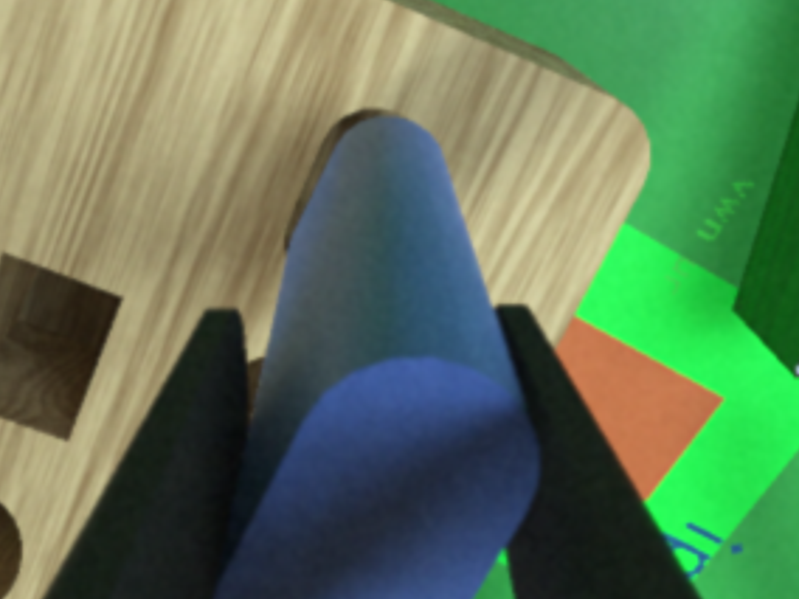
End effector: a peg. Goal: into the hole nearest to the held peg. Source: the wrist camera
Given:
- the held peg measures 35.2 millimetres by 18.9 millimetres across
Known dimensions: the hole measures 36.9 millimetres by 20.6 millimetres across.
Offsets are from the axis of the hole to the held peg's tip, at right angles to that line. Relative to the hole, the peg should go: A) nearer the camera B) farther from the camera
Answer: B
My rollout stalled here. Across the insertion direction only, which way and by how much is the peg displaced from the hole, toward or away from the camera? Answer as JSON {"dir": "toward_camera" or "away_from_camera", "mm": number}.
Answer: {"dir": "toward_camera", "mm": 3}
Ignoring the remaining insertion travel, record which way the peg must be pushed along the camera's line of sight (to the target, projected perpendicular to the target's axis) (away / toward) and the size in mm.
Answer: Away, 3 mm
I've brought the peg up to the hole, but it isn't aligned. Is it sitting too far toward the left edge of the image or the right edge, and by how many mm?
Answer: The right edge, 1 mm
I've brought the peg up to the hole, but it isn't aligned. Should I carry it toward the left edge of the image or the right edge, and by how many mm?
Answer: The left edge, 1 mm
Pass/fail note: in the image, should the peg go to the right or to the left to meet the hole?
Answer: To the left
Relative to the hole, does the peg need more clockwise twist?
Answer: No.
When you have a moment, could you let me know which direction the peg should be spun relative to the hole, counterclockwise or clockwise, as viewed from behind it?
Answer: Counterclockwise
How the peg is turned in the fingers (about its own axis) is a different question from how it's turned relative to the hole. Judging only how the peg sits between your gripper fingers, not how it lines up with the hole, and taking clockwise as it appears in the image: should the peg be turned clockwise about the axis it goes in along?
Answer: No
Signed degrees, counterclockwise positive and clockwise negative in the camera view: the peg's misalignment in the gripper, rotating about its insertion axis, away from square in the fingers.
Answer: -26°
